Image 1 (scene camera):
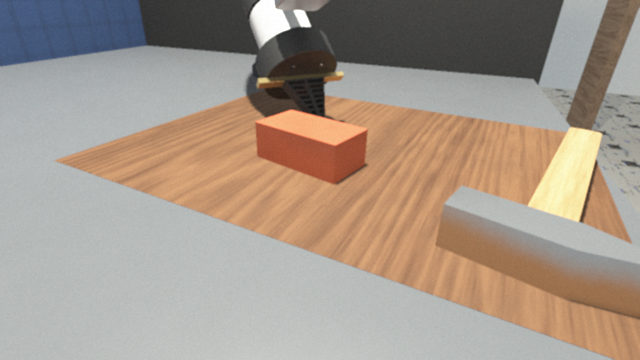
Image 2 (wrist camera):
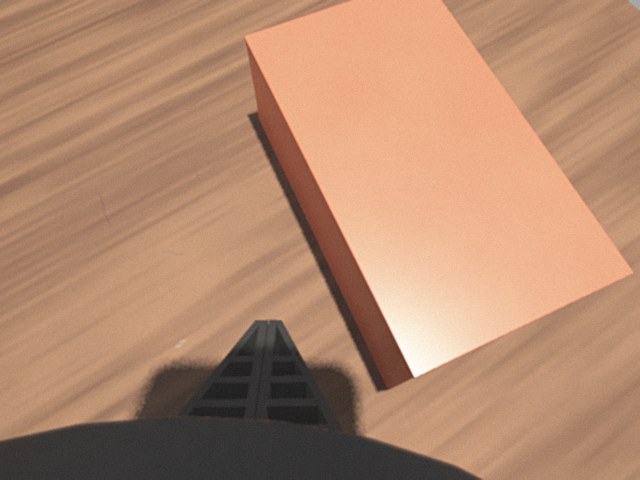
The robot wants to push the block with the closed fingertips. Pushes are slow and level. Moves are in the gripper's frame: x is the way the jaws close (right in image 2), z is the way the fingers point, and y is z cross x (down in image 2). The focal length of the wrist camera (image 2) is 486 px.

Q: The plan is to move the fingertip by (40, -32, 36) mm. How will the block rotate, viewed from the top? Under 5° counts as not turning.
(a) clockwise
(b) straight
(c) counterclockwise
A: b
